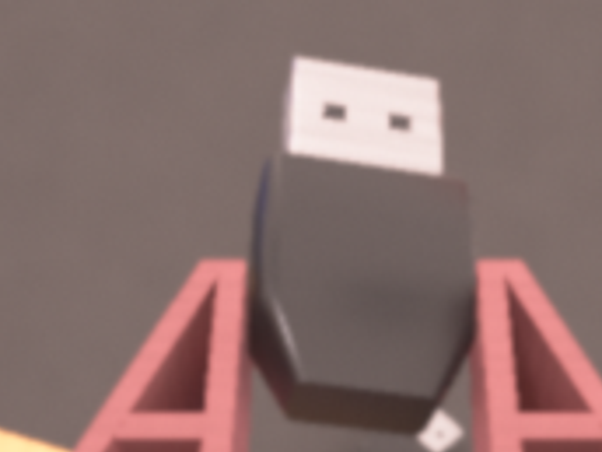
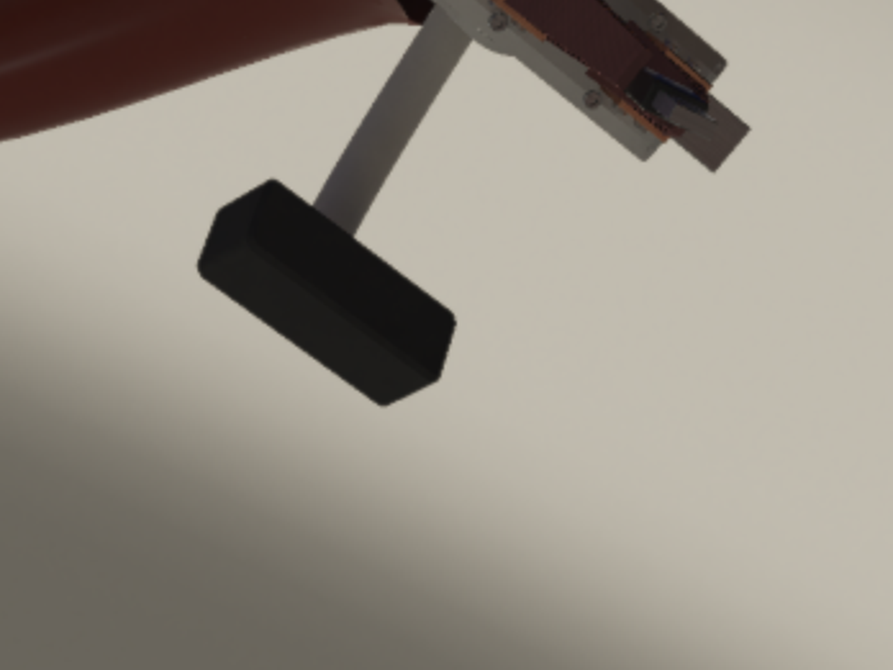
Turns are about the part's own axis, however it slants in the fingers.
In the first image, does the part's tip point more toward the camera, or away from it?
away

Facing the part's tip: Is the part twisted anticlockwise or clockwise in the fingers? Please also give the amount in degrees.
anticlockwise, 13°
